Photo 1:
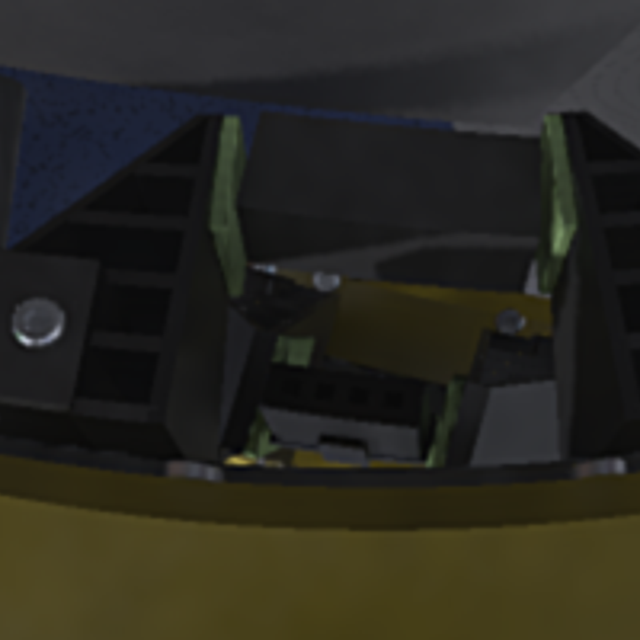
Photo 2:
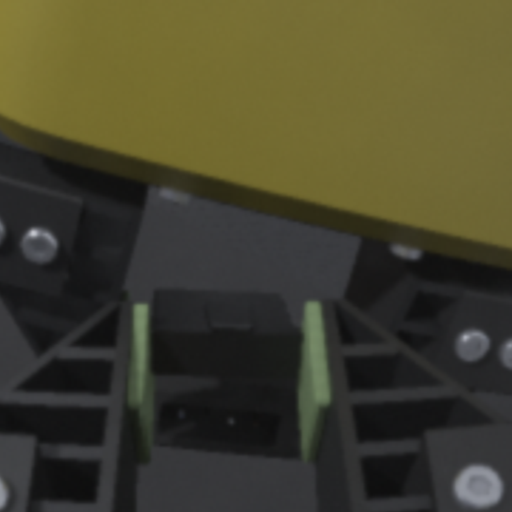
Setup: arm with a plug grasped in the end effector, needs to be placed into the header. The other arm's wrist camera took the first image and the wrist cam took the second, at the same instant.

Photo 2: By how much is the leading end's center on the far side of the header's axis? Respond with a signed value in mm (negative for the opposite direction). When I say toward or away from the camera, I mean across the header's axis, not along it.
-22.9
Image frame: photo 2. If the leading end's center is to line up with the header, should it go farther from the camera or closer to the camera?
farther
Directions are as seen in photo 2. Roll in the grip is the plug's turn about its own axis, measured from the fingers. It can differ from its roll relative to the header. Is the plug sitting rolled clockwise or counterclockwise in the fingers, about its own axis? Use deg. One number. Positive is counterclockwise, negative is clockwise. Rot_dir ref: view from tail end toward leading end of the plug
-6
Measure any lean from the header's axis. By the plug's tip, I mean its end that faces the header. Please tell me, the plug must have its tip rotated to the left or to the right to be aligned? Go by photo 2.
To the right.
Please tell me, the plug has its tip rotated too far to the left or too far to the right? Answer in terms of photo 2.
Too far to the left.
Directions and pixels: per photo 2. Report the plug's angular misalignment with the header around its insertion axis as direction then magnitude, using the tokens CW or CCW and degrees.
CCW 2
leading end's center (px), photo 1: (341, 394)
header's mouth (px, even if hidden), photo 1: (397, 241)
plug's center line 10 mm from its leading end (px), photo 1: (350, 422)
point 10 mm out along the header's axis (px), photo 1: (395, 276)
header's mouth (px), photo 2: (218, 425)
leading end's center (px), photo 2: (216, 309)
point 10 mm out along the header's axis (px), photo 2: (219, 460)
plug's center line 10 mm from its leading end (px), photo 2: (224, 340)
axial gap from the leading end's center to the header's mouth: 1.4 mm
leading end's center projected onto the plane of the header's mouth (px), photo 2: (216, 305)
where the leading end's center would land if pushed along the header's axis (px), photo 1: (341, 390)
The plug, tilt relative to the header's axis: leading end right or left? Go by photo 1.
left
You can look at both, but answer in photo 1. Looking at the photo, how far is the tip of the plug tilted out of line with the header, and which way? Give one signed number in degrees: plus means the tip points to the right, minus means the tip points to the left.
-6°
